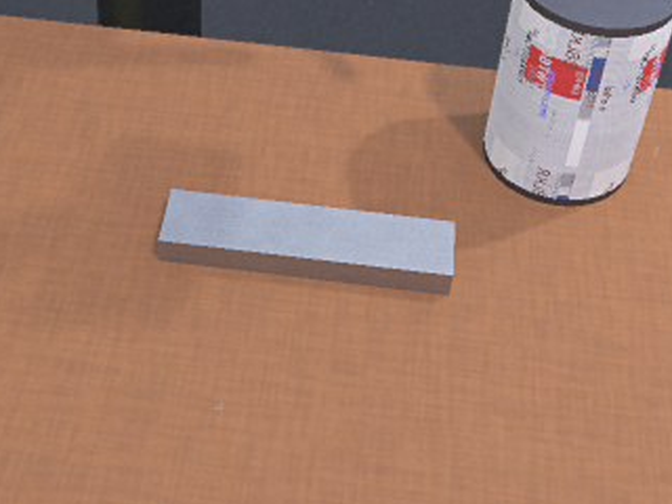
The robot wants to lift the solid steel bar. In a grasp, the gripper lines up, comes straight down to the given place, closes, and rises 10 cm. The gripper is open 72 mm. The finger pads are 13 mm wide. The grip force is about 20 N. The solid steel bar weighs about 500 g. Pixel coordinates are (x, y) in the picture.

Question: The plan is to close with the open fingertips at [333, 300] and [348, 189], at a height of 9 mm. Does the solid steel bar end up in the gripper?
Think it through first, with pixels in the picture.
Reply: Way in: clear.
The fingers overlap it by 5 mm from their tips.
Width at the pads: 33 mm
Once gripped, the pads press on it head-on.
Weight: about 500 g
Center of mass: [307, 241], 16 mm horizontally from the middle of where it's gripped
The pads can hold that.
Answer: Yes.
